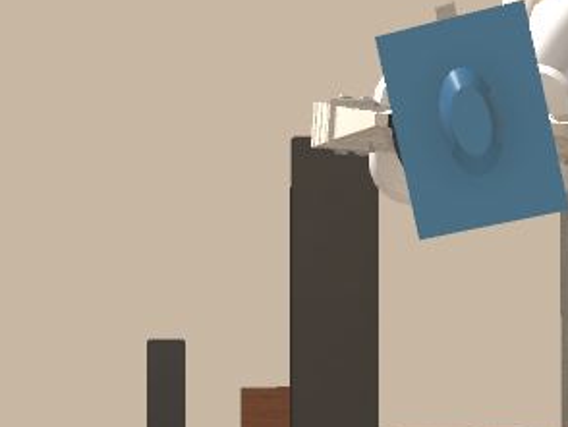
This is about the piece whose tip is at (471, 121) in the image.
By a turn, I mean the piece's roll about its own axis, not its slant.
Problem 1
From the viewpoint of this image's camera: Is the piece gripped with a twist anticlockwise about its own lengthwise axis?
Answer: yes
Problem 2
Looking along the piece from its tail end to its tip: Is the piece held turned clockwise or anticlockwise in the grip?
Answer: clockwise
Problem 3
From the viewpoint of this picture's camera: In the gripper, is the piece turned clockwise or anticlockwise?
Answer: anticlockwise
